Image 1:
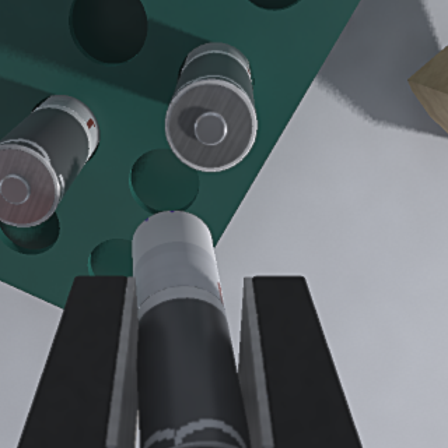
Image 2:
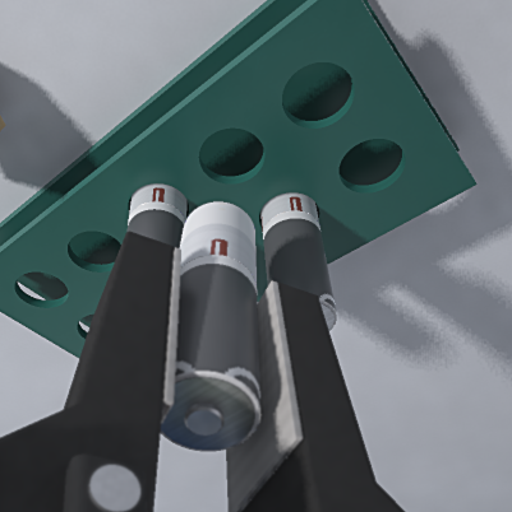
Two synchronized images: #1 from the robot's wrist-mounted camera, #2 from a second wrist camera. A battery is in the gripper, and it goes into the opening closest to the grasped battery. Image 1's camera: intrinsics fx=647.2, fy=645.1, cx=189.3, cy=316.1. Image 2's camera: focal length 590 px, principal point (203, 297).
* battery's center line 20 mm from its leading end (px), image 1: (180, 317)
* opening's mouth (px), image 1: (164, 183)
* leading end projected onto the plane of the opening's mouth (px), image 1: (182, 187)
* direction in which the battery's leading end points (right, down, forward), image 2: [0.06, -0.55, 0.83]
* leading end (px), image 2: (219, 234)
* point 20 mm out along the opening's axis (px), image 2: (234, 211)
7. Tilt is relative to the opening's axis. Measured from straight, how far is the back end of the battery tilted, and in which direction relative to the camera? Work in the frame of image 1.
10°, away from the camera
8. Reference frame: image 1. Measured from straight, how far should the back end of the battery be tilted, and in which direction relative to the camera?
10°, toward the camera
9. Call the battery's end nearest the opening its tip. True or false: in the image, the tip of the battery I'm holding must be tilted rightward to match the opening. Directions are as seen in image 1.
True
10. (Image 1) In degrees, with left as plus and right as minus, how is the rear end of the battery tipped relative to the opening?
-11°
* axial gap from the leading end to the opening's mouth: 30 mm
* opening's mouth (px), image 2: (231, 157)
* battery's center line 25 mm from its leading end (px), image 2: (213, 305)
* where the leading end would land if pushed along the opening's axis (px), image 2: (217, 148)
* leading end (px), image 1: (171, 243)
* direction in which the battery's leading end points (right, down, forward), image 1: [-0.09, -0.67, 0.74]
